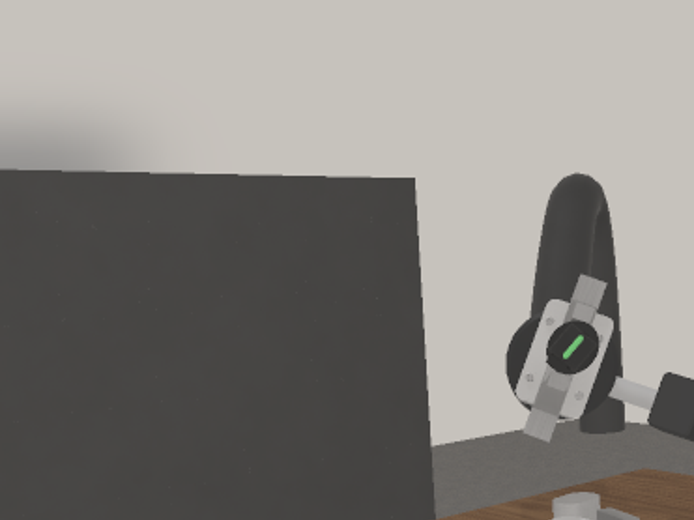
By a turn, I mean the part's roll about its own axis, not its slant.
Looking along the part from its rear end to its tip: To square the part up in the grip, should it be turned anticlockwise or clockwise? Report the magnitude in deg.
clockwise, 20.4°

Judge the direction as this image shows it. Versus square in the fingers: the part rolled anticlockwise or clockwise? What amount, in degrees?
clockwise, 20.4°

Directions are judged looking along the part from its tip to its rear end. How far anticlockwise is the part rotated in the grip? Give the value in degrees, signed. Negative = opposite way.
-20.4
